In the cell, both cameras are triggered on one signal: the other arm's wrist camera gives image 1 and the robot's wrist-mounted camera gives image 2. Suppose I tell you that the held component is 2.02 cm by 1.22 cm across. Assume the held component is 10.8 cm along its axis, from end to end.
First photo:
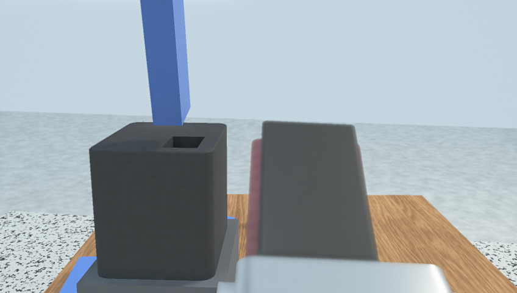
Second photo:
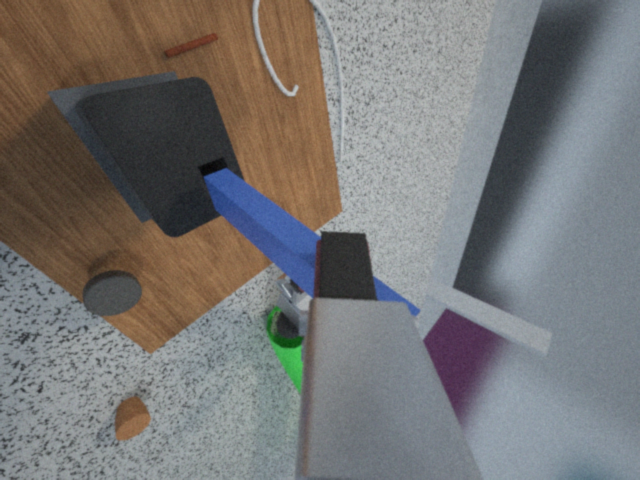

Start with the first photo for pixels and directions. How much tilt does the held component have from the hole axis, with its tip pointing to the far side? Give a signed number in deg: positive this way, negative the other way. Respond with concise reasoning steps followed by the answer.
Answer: If it were straight, the held component would be seen about 81° from end-on
It's seen about 67° from end-on
Its tail end leans 81 - 67 = 14° to the near side, so its tip points to the far side
Answer: 14
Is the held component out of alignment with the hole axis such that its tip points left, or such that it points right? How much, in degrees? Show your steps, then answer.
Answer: Tip at (172, 115)
30 mm back along its center line: (166, 48)
If it were straight, that would be at (170, 45)
The difference has a component of 3.3 px left
At about 2.45 px/mm, that's 3.3 / 2.45 = 1.3 mm
Its tail end leans asin(1.3 / 30) = 2° that way, so its tip points right
Answer: 2° right
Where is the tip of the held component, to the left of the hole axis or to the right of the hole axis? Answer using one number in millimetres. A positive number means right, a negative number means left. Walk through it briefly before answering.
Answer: Tip at (172, 115), hole at (184, 141)
Gap along the axis ≈ 11.6 mm
Pushed straight in, it lands at (173, 141)
Its miss has a component of 10.9 px left
Scale that way ≈ 2.3 px/mm
Offset = 10.9 / 2.3 = 4.7 mm
Answer: -4.7
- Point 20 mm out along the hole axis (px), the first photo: (183, 96)
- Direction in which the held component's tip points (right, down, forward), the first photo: [0.00, 0.89, 0.46]
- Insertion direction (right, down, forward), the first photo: [-0.01, 0.97, 0.22]
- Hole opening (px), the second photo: (219, 181)
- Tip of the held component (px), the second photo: (220, 189)
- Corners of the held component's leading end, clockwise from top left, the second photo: (203, 176), (226, 168), (235, 200), (215, 209)
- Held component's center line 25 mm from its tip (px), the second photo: (248, 212)
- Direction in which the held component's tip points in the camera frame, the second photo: [-0.71, -0.53, 0.46]
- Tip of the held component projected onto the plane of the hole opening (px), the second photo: (211, 185)
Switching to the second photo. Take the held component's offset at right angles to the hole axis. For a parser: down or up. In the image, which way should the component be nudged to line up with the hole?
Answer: up
